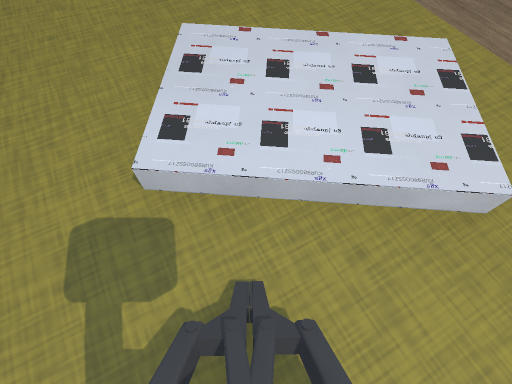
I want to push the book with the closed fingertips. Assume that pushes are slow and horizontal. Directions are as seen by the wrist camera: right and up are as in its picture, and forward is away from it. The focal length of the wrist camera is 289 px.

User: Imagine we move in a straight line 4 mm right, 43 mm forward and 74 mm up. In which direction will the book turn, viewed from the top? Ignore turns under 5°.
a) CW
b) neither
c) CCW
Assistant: a

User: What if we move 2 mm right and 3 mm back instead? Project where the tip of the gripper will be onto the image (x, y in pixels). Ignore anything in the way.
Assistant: (254, 290)
